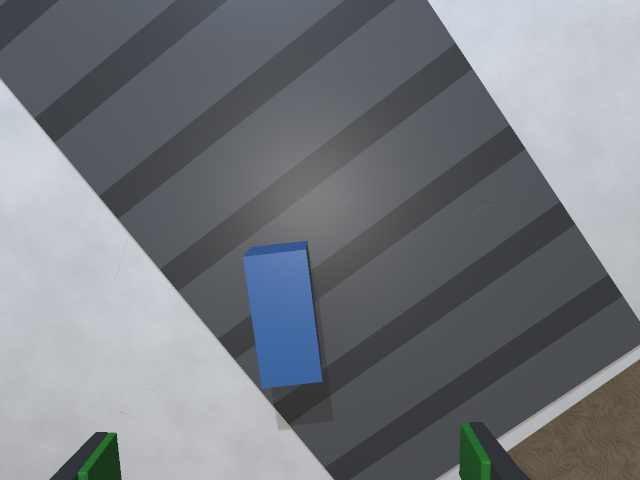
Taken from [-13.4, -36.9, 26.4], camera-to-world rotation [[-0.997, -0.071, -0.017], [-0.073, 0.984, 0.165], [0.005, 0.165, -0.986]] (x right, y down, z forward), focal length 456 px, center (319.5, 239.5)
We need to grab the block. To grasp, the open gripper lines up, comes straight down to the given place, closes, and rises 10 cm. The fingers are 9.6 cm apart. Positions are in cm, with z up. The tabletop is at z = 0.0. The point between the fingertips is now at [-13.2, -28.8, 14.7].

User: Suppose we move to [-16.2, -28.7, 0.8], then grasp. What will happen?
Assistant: A finger hits the block on the way in.

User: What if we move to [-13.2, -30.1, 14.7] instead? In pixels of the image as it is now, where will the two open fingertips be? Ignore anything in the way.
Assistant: [120, 414] and [465, 404]

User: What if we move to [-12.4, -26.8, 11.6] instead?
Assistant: [133, 452] and [403, 445]
